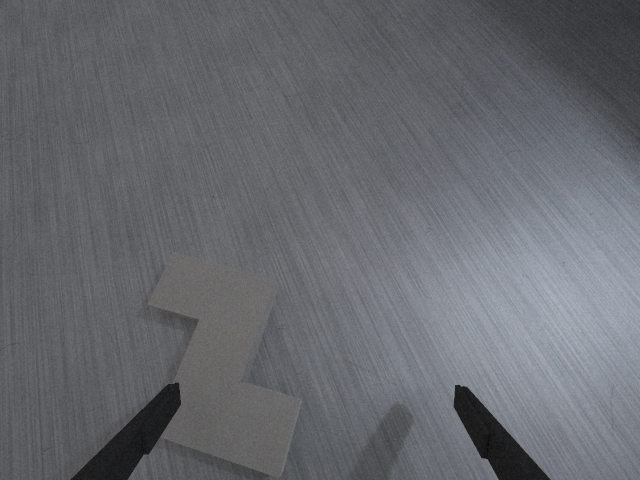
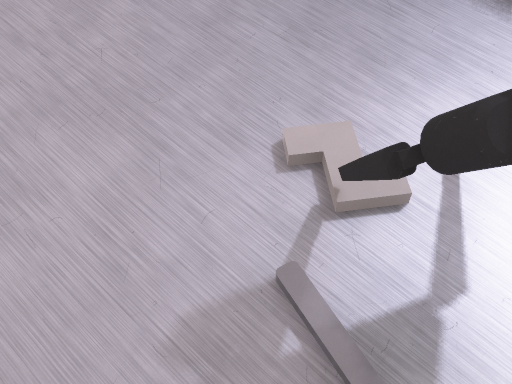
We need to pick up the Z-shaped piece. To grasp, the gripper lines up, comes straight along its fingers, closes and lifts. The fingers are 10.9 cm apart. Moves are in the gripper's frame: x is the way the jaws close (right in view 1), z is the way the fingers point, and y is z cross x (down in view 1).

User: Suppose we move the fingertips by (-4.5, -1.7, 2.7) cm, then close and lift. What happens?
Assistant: It's held firmly, and lifts cleanly.

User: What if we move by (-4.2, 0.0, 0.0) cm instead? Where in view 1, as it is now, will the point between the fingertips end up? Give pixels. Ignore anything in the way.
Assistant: (212, 393)

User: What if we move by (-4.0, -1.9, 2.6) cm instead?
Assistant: (230, 322)

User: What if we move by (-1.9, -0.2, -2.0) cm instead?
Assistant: (258, 425)

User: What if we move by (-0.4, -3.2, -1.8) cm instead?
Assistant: (301, 342)

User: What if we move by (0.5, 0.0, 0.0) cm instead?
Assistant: (327, 394)
